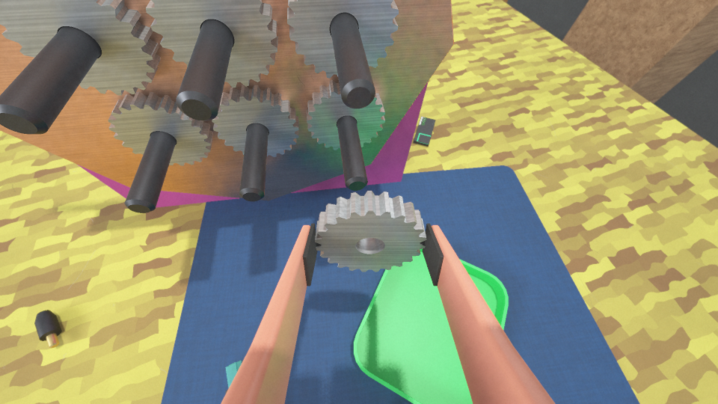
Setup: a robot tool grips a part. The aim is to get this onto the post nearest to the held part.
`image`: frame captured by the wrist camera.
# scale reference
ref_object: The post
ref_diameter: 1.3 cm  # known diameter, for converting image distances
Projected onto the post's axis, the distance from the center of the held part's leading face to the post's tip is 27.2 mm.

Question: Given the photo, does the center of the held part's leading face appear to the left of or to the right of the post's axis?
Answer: Right
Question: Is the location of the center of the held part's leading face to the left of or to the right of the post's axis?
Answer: Right
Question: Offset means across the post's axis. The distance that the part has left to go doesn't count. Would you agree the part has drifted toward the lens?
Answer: Yes
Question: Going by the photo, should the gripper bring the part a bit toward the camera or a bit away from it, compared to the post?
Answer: A bit away from the camera, 2.3 mm.
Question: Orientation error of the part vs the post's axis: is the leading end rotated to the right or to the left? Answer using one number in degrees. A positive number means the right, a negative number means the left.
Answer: +6
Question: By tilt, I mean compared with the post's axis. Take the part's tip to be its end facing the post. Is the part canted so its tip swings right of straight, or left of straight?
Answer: Right
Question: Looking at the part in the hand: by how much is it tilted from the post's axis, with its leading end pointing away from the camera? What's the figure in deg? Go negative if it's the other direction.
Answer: +12
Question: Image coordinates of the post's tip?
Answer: [357, 186]
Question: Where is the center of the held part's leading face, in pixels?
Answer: [369, 227]
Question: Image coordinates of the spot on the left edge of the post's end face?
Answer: [349, 187]
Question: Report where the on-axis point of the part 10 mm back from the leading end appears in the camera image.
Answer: [370, 244]
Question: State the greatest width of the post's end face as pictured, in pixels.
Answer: 16 px
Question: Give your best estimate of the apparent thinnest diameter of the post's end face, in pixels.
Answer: 9 px
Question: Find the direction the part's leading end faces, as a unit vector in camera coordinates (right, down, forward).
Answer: [0.00, -0.74, 0.68]
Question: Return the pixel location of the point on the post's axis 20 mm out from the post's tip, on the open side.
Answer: [362, 217]
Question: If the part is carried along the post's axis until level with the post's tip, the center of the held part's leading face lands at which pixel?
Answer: [361, 183]
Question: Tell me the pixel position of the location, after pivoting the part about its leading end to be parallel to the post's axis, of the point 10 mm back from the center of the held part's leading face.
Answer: [372, 246]
